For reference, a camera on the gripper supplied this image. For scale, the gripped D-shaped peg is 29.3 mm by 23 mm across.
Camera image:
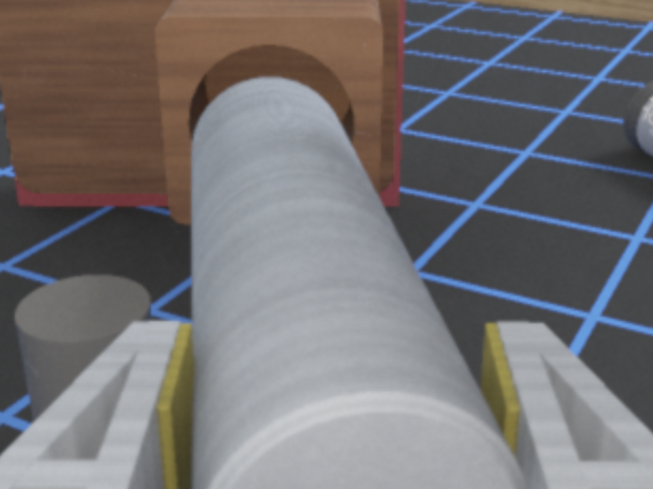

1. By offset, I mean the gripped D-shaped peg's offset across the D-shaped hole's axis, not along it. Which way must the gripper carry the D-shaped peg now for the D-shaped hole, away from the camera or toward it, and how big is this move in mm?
Toward the camera, 2.2 mm.
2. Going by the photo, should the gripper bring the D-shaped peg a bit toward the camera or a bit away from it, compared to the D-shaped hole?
A bit toward the camera, 2.2 mm.
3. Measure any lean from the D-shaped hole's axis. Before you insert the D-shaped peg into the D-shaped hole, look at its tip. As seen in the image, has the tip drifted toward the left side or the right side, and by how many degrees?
The left side, 7 degrees
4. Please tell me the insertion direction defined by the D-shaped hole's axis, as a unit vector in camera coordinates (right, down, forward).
[0.00, -0.43, 0.90]
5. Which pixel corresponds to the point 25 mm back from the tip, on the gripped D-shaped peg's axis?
[279, 194]
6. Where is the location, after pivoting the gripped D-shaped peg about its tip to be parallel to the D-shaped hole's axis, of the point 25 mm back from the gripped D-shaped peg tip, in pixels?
[258, 204]
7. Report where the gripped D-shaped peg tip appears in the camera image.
[268, 150]
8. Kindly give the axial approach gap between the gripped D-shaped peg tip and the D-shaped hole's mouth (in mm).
8.0
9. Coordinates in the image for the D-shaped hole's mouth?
[271, 125]
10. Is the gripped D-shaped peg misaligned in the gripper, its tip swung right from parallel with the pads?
no
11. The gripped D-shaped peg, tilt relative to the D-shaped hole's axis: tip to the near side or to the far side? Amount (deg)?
6° to the far side
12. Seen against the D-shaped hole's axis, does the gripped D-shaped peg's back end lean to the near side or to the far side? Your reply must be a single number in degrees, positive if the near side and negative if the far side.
6
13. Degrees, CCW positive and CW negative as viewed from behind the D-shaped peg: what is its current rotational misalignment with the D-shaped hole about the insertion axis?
29°
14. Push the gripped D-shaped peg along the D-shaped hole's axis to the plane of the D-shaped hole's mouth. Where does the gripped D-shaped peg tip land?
[271, 136]
